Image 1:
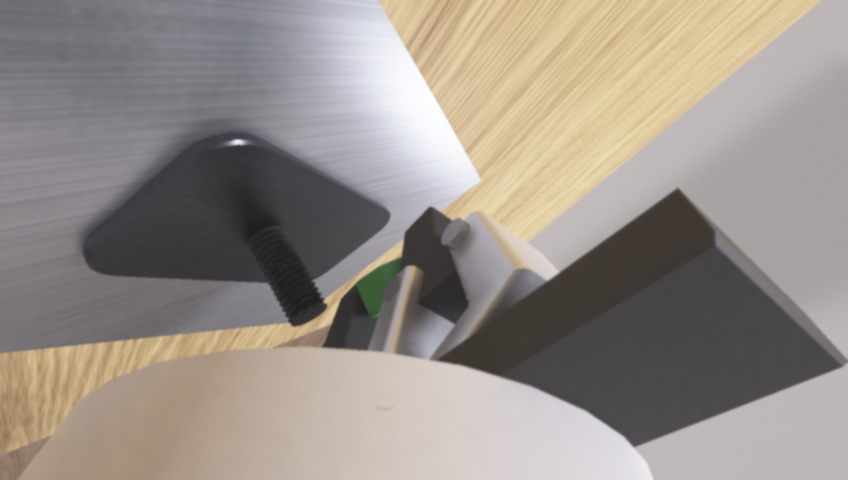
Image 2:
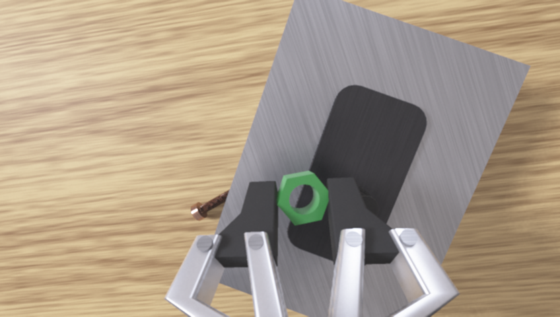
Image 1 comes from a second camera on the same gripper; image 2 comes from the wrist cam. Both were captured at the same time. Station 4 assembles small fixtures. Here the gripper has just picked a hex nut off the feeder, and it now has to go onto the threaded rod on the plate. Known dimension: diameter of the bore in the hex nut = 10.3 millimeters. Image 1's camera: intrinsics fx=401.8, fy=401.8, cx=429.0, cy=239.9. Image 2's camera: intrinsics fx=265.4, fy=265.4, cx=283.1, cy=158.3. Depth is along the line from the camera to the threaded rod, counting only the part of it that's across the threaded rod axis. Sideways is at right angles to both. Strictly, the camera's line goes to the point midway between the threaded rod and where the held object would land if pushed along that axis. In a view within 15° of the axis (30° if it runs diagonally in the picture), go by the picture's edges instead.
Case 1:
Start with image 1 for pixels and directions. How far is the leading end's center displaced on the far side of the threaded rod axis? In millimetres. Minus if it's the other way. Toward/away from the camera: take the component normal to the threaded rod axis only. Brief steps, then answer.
Image 1: leading end at (393, 265), threaded rod at (310, 316)
Image 2: leading end at (299, 194), threaded rod at (365, 208)
Let g be the gap along the axis, d the offset away from image 1's camera, and s the offset to the right in image 1
s ≈ 22.1 mm
In image 1 it looks -0.8 mm out along the axis: 0.96 g + 0.26 d - 0.03 s = -0.8
In image 2 it looks -14.5 mm across the axis (right is positive): 1.0 d - 0.1 s = -14.5
Solving: g = 3.2 mm, d = -12.3 mm
Final answer: -12.3
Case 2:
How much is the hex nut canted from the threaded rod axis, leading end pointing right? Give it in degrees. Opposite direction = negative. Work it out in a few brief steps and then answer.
Leading end at (393, 265)
10 mm back along its center line: (412, 306)
If it were straight, that would be at (417, 302)
The difference has a component of 5.4 px left
At about 4.57 px/mm, that's 5.4 / 4.57 = 1.2 mm
Its rear end leans asin(1.2 / 10) = 7° that way, so its leading end points right
Final answer: 7
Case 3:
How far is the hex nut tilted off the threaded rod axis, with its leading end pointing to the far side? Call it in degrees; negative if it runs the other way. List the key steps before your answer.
Leading end at (393, 265)
10 mm back along its center line: (412, 306)
If it were straight, that would be at (417, 302)
The difference has a component of 1.3 px to the far side
At about 0.92 px/mm, that's 1.3 / 0.92 = 1.4 mm
Its rear end leans asin(1.4 / 10) = 8° that way, so its leading end points to the near side
Final answer: -8
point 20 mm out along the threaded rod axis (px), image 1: (350, 389)
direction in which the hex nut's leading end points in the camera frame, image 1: [-0.43, -0.89, 0.16]
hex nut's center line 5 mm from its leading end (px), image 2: (302, 197)
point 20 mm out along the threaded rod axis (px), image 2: (382, 226)
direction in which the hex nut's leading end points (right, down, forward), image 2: [-0.13, -0.07, 0.99]
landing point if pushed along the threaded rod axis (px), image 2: (299, 192)
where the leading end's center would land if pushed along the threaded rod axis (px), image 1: (385, 253)
